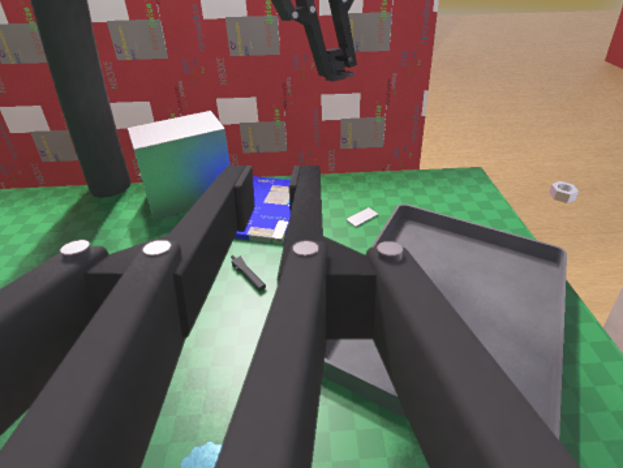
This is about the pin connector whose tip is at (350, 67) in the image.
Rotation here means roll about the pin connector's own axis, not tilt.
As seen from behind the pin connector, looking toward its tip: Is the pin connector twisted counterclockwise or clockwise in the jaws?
counterclockwise
